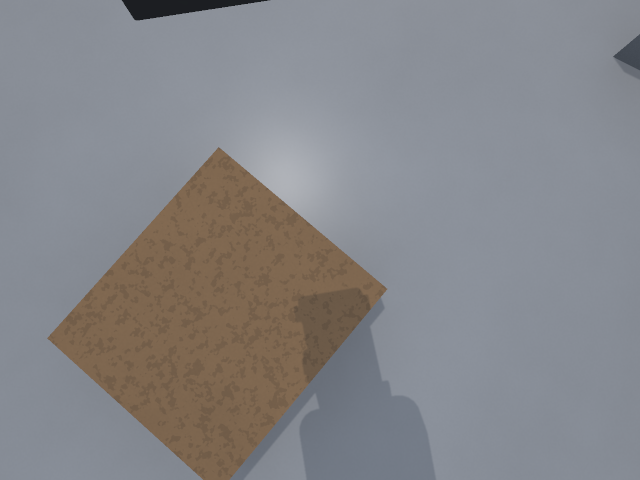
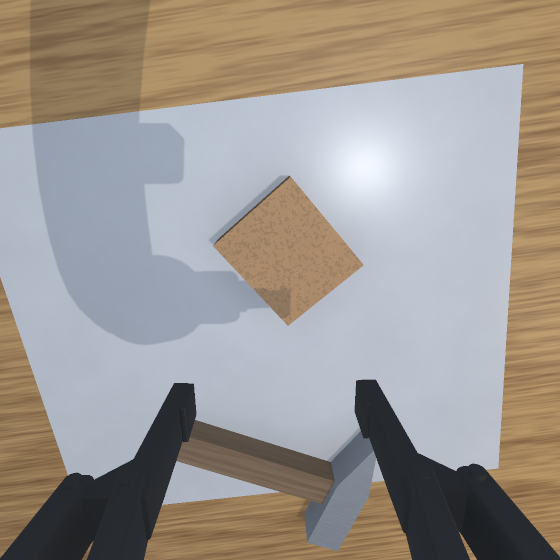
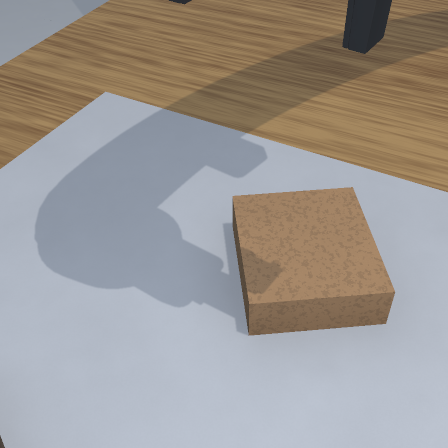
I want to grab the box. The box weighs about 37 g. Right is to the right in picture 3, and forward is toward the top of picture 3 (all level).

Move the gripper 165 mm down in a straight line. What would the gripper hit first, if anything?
The box
